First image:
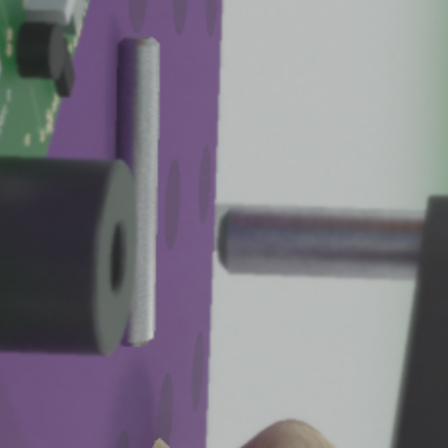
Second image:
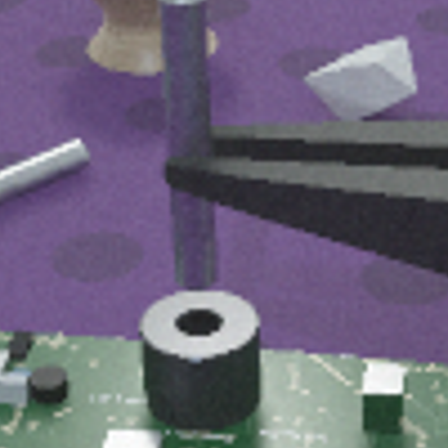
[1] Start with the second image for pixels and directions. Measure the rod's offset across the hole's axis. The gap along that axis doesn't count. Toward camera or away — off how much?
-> 5.3 mm toward the camera.
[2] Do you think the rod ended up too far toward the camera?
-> Yes
